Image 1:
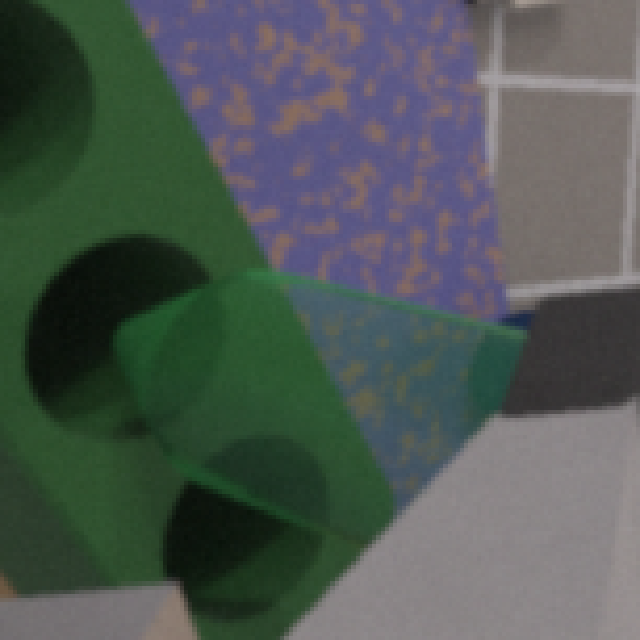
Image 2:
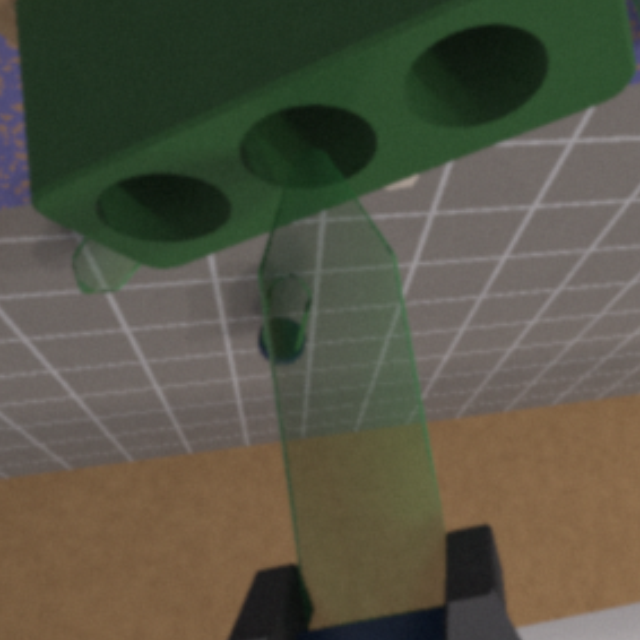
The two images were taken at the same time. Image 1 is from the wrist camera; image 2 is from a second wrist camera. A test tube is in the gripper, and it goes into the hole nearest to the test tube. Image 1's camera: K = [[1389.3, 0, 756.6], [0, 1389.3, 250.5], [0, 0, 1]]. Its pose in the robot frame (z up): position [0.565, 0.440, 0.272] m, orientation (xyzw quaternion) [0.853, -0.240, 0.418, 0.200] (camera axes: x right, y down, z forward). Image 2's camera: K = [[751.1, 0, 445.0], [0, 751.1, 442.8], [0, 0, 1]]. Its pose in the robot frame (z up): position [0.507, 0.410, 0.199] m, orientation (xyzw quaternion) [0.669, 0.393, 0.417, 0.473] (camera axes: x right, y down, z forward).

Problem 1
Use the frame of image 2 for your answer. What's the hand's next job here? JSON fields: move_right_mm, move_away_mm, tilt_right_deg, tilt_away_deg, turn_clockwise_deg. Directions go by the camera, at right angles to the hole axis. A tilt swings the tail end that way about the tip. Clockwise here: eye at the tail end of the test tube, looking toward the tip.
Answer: {"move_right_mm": 0.1, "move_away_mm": 0.0, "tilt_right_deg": 0, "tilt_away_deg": -1, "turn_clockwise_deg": 0}
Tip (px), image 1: (138, 342)
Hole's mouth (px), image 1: (130, 339)
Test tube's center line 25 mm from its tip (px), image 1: (263, 382)
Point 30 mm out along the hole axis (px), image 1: (278, 386)
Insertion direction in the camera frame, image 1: [-0.81, -0.14, 0.57]
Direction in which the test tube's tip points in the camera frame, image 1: [-0.82, -0.15, 0.56]
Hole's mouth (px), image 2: (309, 150)
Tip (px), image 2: (310, 158)
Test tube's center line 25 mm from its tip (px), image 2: (330, 280)
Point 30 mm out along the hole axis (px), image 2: (334, 296)
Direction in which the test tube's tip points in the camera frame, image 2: [-0.18, -0.96, 0.19]
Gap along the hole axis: 0.18 cm
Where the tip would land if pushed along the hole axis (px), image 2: (309, 150)
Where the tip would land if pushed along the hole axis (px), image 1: (130, 339)
